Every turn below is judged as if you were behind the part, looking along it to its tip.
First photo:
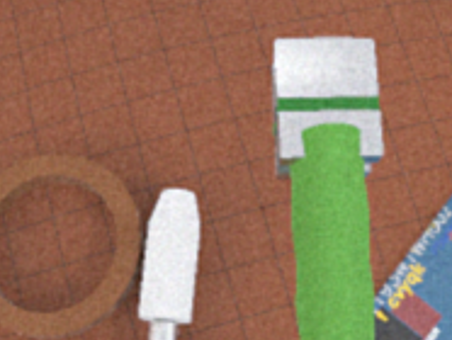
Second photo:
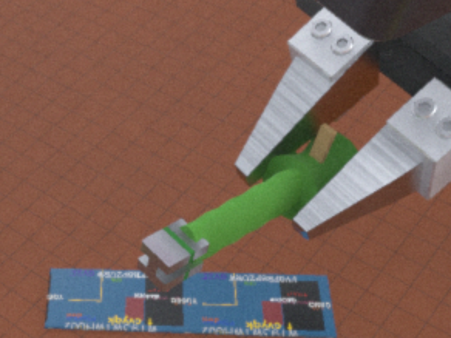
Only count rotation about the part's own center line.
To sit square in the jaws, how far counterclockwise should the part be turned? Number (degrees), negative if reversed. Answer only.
5.4
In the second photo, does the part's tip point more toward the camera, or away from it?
Toward
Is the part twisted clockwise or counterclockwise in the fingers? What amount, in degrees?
Clockwise, 5.4°
